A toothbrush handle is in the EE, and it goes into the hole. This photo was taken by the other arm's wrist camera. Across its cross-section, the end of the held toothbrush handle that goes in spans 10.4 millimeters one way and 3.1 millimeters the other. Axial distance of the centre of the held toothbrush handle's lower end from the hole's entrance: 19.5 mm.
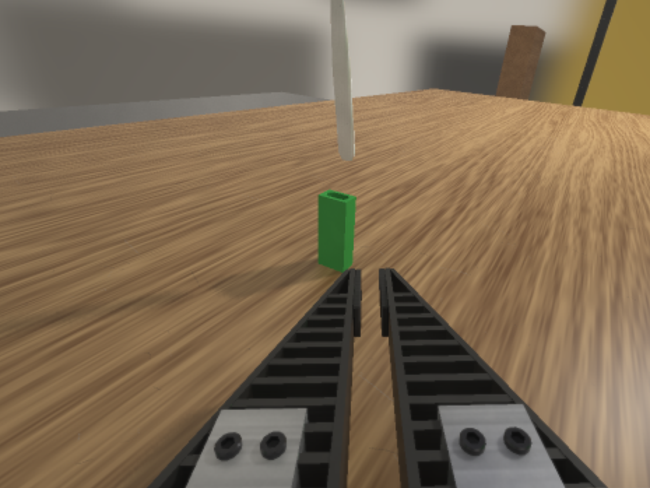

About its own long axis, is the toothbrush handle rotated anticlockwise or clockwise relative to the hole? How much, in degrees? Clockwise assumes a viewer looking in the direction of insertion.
Hard to tell from this view: probably between 15 degrees clockwise and 19 degrees anticlockwise. I'd look again from closer, or from another side.

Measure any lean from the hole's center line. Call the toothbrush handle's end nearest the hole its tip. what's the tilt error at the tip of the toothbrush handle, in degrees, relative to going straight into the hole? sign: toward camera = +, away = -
+4°

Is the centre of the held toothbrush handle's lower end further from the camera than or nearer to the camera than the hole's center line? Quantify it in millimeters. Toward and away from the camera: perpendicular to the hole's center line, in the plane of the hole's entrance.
4.2 mm further

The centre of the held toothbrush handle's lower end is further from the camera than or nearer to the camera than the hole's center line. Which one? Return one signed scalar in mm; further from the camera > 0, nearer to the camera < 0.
4.2
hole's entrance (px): [337, 195]
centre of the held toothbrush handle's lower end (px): [347, 160]
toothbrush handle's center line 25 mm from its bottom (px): [344, 112]
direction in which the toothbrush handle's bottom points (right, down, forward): [0.04, 0.91, 0.41]
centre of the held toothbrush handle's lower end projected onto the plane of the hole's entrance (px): [345, 193]
